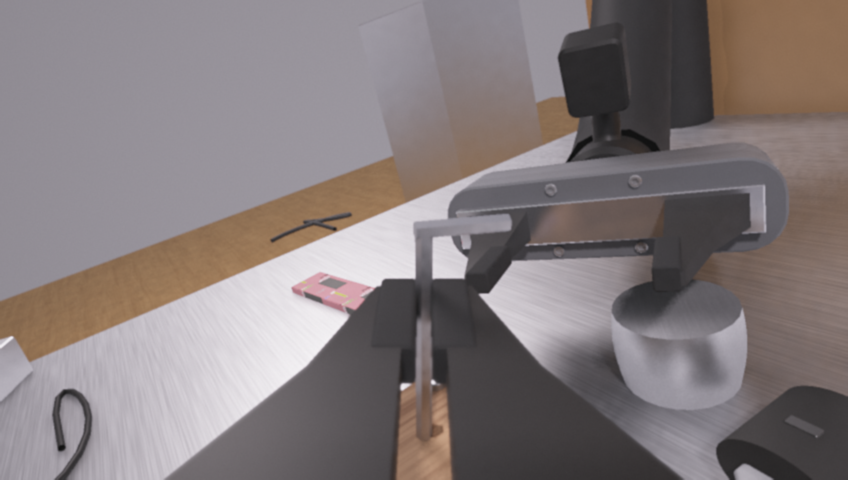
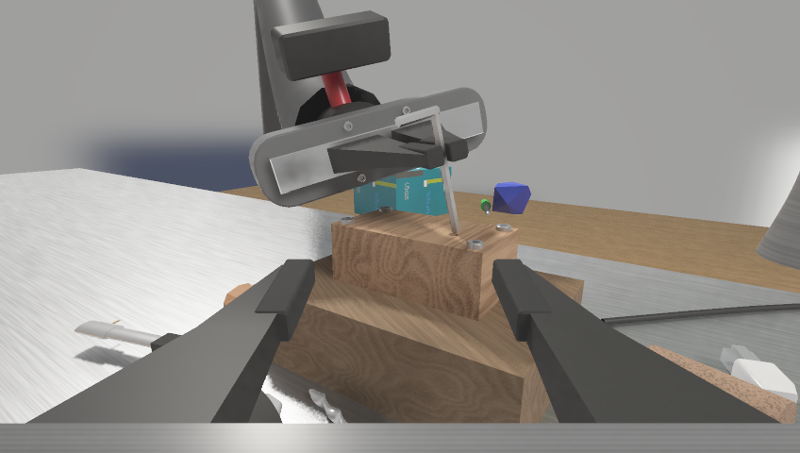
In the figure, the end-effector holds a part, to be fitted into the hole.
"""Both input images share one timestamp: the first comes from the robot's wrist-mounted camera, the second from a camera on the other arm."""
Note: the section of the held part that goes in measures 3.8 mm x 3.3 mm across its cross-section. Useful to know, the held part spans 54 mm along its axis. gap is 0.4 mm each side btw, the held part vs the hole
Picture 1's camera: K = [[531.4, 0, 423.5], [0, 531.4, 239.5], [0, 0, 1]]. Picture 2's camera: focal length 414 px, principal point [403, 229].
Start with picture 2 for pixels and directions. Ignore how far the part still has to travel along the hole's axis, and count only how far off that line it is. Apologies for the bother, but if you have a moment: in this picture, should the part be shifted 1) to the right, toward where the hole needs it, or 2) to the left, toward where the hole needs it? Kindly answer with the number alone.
2
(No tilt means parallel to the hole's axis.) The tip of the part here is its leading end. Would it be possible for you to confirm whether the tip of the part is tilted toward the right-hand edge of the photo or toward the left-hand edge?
It is tilted toward the right-hand edge.
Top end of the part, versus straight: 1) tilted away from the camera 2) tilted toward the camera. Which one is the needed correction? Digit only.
1
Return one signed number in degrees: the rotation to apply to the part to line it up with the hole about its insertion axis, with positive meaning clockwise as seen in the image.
-19
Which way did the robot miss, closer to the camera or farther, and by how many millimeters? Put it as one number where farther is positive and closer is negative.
+3 mm
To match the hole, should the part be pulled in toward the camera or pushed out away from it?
Pulled in
